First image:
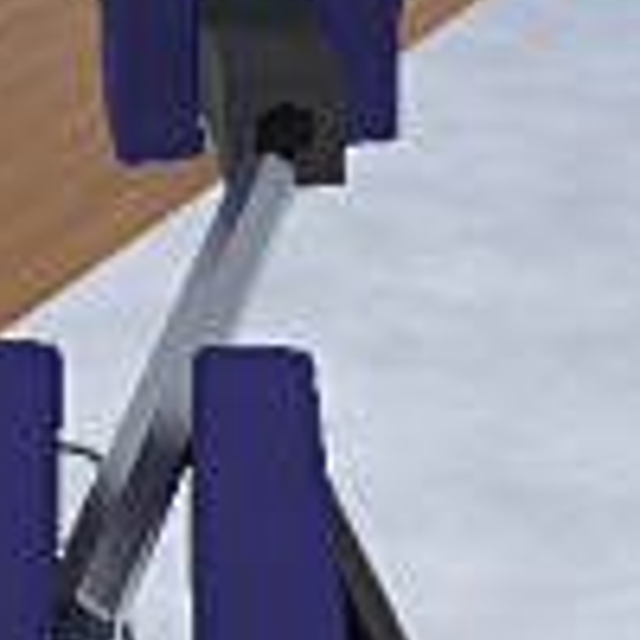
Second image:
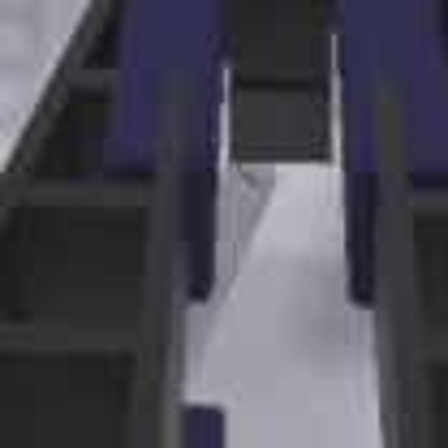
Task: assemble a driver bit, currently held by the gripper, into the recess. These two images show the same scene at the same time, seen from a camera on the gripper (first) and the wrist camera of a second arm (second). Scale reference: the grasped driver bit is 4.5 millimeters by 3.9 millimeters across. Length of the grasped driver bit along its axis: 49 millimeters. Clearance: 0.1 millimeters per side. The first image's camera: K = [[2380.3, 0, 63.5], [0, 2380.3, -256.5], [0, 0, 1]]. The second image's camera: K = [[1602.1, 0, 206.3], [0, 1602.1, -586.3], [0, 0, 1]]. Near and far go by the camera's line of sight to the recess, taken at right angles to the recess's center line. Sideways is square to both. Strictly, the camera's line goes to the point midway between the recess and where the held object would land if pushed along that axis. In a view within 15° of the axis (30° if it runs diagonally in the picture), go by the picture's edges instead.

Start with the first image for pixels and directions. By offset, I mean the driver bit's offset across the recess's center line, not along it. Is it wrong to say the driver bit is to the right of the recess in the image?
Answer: Yes
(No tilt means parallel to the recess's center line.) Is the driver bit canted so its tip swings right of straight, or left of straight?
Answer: Right
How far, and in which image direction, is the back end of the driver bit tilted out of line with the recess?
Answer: 20° to the left
